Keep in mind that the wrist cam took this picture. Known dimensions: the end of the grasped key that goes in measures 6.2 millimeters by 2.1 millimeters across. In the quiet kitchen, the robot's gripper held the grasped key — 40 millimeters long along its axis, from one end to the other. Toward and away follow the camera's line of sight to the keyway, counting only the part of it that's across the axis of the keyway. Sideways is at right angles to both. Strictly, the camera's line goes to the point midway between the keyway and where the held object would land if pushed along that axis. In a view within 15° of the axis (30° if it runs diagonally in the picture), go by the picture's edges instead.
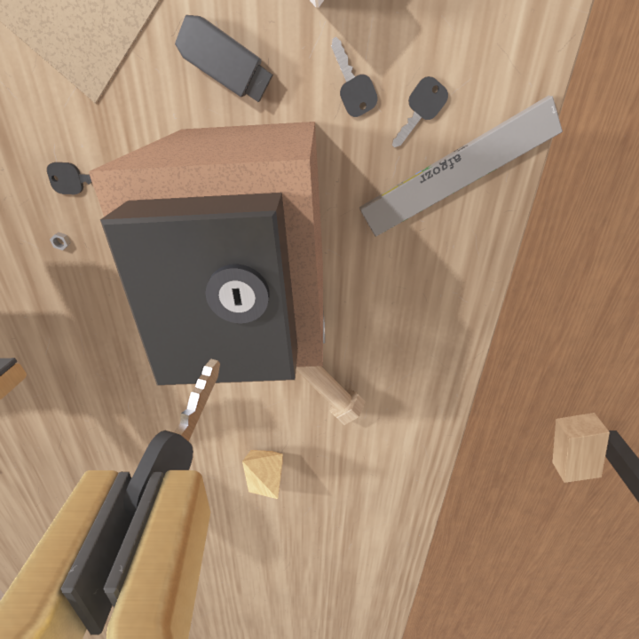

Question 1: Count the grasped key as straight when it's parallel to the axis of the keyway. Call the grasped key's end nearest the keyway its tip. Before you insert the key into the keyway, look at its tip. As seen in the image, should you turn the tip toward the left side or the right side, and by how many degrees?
The left side, 5 degrees

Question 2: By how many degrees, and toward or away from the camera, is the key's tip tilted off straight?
31 degrees, toward the camera.

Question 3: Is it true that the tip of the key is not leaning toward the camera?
No

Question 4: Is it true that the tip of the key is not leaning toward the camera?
No
